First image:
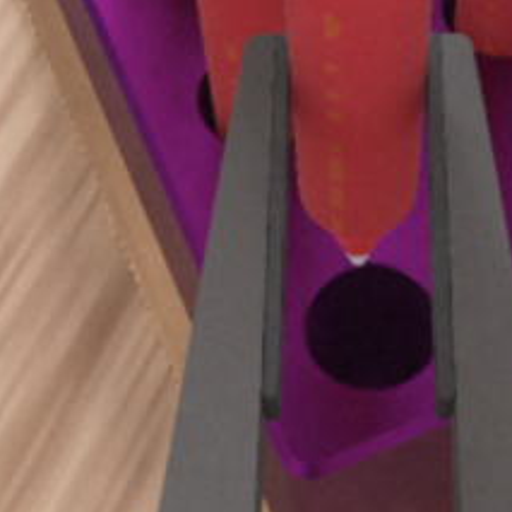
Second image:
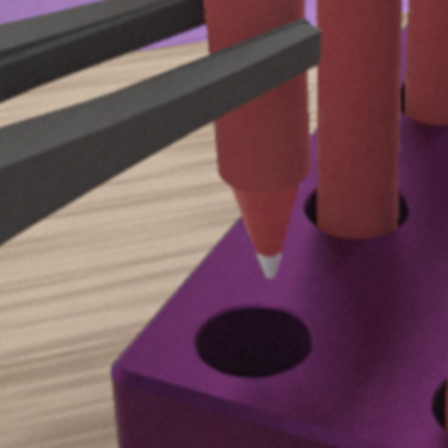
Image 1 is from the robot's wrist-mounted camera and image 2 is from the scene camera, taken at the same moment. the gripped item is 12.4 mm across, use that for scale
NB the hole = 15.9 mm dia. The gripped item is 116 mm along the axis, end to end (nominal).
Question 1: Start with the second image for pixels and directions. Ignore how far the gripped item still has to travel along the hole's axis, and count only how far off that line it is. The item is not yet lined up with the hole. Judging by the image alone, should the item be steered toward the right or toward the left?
Toward the left
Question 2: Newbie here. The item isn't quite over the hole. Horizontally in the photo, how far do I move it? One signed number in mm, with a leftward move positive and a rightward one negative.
+2.4 mm
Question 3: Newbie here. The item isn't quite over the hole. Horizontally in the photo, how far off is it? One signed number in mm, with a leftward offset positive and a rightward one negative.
-2.4 mm
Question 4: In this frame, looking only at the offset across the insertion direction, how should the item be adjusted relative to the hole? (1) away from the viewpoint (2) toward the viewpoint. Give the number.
2
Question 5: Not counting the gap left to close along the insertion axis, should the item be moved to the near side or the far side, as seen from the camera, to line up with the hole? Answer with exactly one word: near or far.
near
